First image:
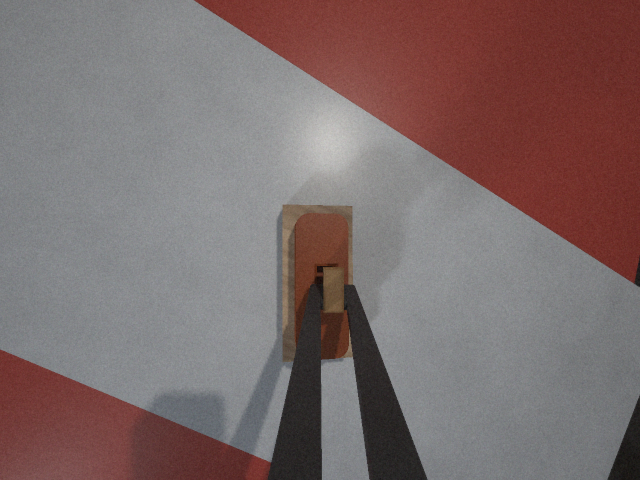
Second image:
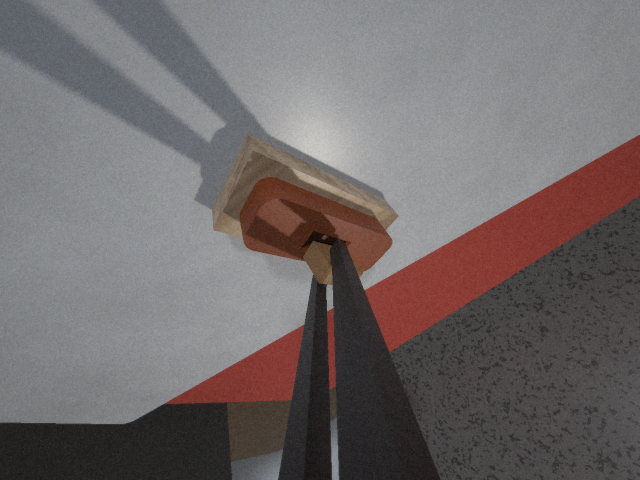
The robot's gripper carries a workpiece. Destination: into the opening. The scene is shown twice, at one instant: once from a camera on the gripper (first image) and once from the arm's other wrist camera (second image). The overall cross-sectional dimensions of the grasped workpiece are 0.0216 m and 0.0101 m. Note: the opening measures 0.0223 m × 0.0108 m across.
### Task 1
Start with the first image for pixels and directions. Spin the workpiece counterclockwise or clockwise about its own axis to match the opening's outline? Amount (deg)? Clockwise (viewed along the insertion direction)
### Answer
counterclockwise, 1°
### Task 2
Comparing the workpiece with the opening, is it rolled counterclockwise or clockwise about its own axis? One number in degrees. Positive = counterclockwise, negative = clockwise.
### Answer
-1
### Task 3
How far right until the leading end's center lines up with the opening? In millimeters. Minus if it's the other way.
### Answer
-2.8
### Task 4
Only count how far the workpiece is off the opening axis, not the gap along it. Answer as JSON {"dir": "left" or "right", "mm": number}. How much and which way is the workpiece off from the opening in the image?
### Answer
{"dir": "right", "mm": 2.8}
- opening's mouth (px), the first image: (326, 285)
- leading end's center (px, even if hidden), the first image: (331, 286)
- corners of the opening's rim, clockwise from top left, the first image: (317, 266), (335, 266), (335, 305), (317, 305)
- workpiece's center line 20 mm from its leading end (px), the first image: (333, 290)
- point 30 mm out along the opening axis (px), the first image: (337, 295)
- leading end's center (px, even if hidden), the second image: (323, 251)
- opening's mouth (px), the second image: (326, 246)
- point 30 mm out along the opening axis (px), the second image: (348, 293)
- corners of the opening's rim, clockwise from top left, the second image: (314, 233), (347, 243), (336, 257), (302, 249)
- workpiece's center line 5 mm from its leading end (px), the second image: (327, 257)
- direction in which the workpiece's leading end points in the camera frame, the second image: [-0.43, -0.58, 0.69]
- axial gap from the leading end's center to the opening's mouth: 1.2 mm
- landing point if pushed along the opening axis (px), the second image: (322, 250)
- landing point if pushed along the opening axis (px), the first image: (331, 285)
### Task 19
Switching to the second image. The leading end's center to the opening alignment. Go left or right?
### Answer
right
